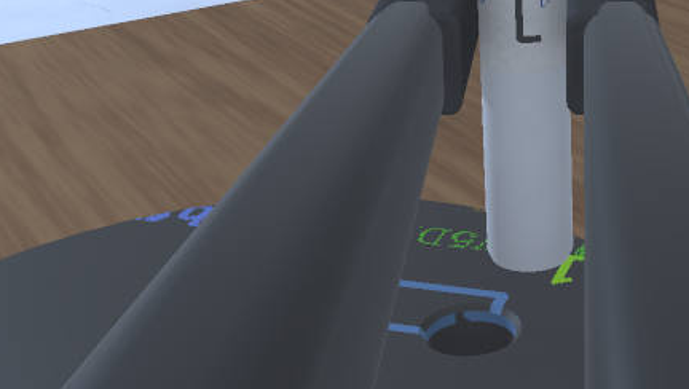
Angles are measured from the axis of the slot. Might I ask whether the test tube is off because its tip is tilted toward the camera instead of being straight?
Yes

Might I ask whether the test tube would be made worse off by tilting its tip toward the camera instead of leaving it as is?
Yes

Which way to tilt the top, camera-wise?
Toward the camera.

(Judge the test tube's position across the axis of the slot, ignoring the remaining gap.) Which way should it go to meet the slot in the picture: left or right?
Left

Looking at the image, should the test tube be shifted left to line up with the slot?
Yes

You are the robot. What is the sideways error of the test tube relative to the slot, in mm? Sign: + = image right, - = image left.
+7.1 mm

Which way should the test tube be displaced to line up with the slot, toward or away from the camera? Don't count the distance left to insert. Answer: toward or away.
away

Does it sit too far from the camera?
No.
